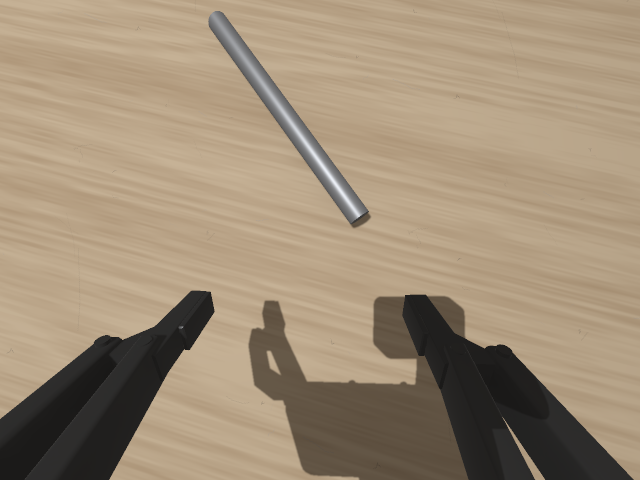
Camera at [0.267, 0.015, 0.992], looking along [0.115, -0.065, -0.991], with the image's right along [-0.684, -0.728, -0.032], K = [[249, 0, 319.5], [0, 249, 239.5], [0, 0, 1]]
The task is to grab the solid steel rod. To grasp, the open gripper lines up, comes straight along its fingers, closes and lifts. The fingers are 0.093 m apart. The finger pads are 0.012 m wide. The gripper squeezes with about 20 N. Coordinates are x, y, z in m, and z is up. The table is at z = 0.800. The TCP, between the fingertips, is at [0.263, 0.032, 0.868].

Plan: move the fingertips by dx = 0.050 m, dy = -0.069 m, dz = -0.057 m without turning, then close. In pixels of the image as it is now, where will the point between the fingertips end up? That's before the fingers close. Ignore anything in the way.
[335, 181]

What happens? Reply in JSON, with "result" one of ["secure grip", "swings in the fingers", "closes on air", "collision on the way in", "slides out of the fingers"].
{"result": "slides out of the fingers"}
